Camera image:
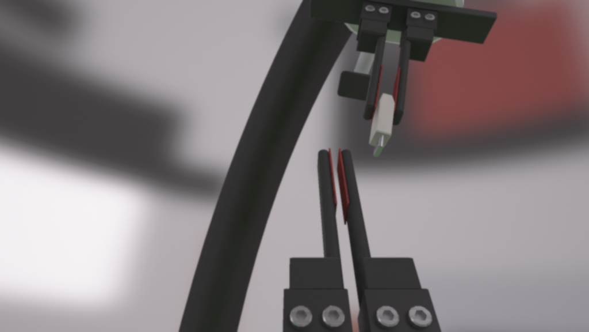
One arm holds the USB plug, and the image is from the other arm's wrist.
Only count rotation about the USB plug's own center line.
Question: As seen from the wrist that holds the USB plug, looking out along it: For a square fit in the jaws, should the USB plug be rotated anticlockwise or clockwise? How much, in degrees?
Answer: Clockwise, 7 degrees
